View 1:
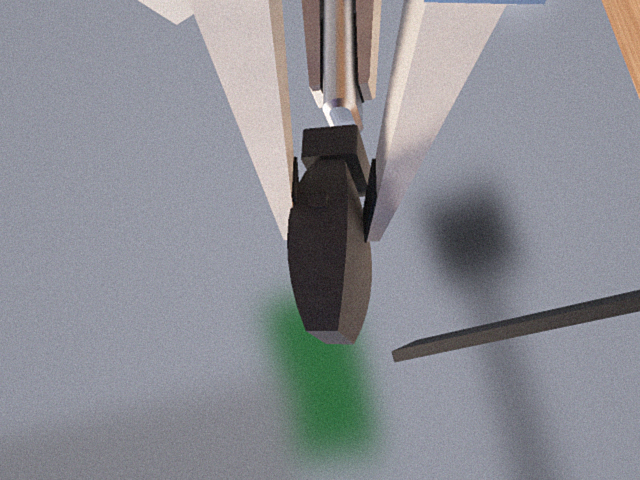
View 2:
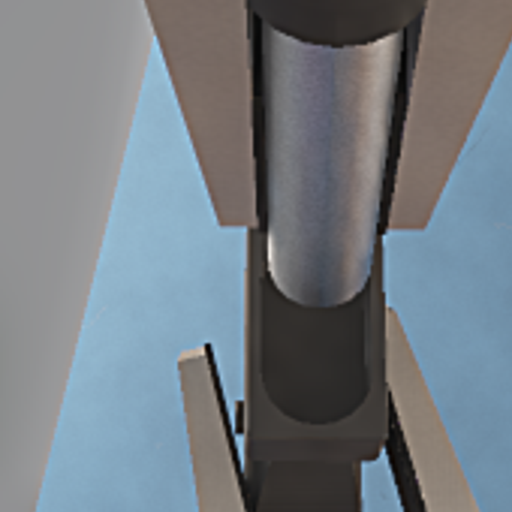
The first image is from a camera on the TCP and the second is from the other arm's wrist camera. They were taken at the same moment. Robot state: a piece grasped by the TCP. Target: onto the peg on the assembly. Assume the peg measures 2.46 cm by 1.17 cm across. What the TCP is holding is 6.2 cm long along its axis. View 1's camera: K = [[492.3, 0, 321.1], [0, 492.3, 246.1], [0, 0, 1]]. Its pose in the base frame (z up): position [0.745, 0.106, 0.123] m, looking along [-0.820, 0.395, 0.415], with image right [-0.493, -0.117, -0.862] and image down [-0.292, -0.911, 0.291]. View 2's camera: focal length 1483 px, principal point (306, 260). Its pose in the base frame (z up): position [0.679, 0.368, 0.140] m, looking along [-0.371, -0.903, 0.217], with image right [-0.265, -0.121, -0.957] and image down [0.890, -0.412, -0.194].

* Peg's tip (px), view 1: (343, 123)
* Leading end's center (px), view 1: (339, 150)
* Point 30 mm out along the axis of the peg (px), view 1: (344, 200)
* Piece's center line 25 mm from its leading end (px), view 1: (336, 220)
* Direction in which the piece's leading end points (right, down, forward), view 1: [0.05, -0.95, 0.32]
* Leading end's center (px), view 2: (316, 321)
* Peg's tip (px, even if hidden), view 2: (320, 214)
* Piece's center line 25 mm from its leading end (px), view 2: (304, 382)
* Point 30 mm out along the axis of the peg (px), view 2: (315, 305)
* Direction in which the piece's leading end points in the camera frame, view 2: [0.06, -0.38, -0.92]
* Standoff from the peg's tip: 15 mm
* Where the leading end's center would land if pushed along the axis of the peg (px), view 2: (318, 275)
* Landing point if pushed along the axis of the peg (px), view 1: (338, 111)
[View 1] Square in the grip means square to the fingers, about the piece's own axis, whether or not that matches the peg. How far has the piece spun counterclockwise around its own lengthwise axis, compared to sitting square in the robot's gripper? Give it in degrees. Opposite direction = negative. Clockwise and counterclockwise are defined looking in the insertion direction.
14
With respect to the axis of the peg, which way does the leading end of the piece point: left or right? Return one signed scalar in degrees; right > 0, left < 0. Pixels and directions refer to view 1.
3
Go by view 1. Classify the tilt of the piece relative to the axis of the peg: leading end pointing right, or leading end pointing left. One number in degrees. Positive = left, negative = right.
-3
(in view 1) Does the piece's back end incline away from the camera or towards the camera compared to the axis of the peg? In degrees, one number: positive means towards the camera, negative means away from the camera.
0
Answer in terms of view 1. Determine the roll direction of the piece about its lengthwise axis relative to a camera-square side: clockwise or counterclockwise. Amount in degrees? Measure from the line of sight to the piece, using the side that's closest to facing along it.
13 deg counterclockwise
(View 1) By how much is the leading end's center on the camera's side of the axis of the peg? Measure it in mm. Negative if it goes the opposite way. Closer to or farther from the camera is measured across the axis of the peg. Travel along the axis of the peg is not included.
7
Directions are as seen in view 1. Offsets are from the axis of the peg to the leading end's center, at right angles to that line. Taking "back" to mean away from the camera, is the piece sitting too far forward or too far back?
too far forward
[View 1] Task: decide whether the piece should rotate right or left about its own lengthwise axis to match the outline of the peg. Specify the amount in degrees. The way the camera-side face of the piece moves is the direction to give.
1 deg left
